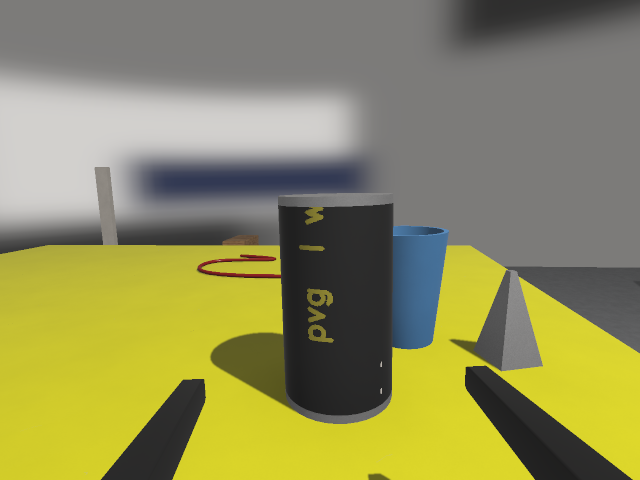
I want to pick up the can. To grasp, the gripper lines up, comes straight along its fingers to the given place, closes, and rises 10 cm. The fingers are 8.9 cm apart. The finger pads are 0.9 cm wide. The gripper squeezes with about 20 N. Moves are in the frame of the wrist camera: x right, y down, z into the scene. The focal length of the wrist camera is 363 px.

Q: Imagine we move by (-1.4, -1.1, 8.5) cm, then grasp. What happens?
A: A finger hits the can on the way in.
